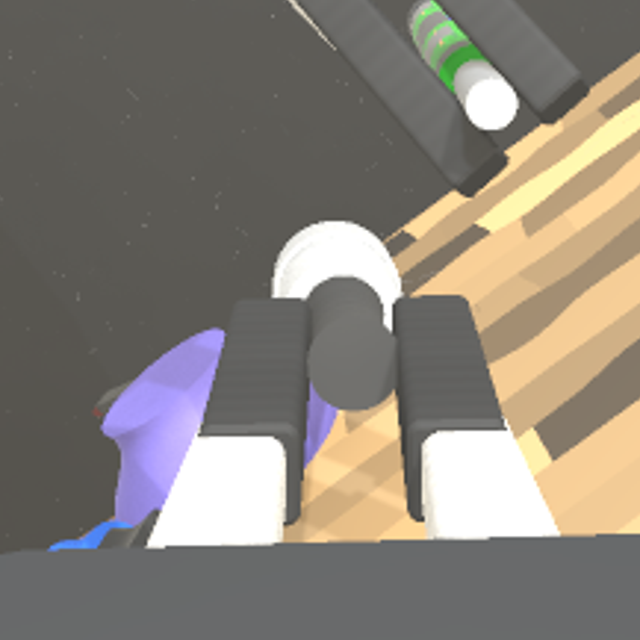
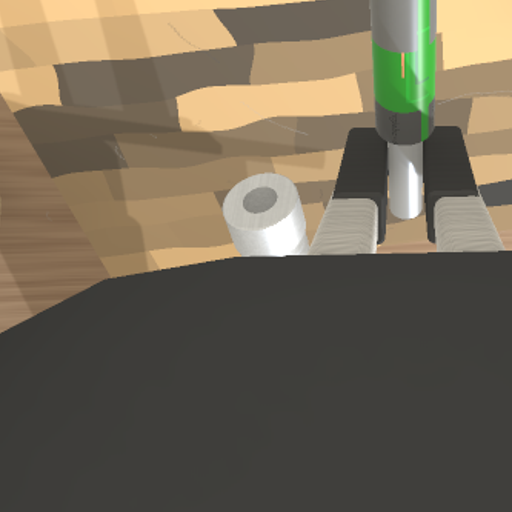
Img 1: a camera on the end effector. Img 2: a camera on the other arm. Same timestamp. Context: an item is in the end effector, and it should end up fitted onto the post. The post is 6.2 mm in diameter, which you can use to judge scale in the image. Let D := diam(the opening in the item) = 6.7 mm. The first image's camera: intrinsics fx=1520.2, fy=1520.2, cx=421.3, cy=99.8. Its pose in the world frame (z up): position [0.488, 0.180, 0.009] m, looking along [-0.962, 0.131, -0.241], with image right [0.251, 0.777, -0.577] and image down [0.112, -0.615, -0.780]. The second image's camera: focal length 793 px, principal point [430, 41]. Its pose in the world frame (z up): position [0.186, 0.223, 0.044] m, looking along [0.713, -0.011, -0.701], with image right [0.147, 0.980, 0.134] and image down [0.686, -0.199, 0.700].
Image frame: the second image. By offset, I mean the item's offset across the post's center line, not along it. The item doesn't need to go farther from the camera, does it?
No, it doesn't.
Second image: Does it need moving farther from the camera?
No.
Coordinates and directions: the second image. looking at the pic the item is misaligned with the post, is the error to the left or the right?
to the left
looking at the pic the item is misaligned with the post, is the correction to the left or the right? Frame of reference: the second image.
to the right
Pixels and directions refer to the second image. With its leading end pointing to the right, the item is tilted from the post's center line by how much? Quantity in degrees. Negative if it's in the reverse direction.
-5
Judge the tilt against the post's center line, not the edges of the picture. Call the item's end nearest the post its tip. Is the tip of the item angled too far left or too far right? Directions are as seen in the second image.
Too far left
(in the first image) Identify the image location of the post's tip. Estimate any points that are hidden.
[491, 104]
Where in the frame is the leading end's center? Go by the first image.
[334, 280]
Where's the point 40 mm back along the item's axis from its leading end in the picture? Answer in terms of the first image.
[352, 351]
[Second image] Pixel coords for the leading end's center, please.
[259, 199]
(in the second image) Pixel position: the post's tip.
[406, 206]
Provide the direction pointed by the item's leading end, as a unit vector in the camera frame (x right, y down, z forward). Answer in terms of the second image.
[-0.08, -0.79, -0.60]
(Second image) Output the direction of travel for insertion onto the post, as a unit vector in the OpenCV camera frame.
[0.01, -0.78, -0.63]
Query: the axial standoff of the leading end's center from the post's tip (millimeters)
1.1 mm
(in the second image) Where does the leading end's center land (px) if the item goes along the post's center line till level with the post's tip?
[259, 196]
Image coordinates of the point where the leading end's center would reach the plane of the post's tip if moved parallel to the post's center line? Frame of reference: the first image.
[334, 278]
